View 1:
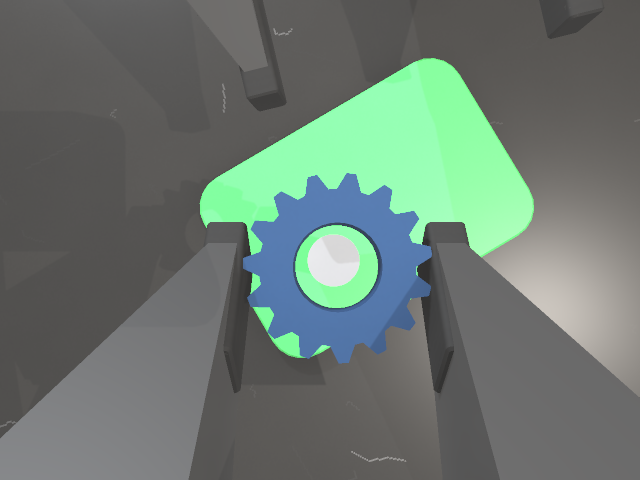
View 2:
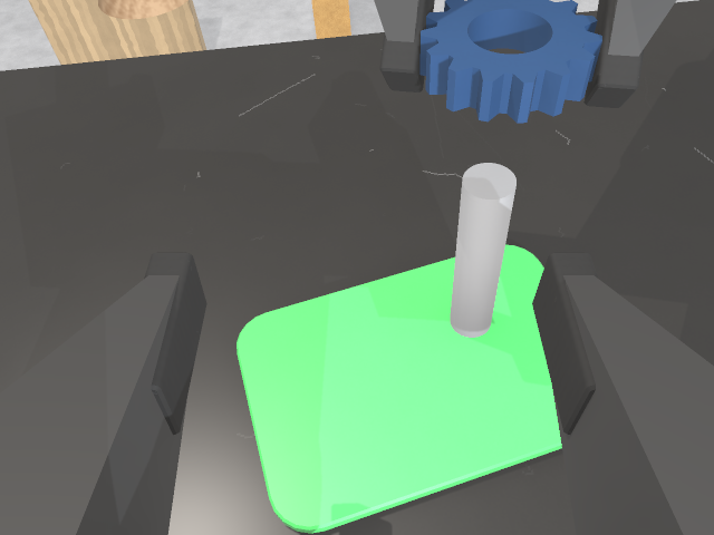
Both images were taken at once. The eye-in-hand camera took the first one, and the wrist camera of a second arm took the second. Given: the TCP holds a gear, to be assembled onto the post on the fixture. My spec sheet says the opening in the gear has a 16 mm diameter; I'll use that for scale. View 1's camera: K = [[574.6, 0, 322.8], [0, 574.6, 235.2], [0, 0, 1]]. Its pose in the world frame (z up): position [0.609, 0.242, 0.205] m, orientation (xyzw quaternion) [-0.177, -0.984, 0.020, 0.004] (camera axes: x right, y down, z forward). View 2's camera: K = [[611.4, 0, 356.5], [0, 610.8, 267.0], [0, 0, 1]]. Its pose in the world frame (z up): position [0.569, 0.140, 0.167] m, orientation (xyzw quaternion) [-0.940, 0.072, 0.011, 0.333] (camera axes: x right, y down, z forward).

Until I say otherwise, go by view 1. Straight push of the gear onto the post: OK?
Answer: Yes. It's lined up and straight, so push it straight on.
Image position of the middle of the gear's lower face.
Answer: (336, 266)
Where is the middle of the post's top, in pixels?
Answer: (333, 260)
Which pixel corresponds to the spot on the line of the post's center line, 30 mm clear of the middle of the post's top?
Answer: (336, 260)
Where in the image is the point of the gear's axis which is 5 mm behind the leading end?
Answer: (337, 266)
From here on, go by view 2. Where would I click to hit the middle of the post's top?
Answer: (489, 180)
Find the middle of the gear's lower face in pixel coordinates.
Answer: (504, 70)
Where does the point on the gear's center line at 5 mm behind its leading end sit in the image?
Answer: (507, 48)
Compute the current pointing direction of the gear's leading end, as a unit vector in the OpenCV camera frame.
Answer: [0.07, 0.62, 0.78]
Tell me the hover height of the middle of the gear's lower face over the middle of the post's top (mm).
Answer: 29.4 mm
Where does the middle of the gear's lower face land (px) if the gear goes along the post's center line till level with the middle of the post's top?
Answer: (489, 177)
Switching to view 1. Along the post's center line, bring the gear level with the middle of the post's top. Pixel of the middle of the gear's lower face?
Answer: (333, 264)
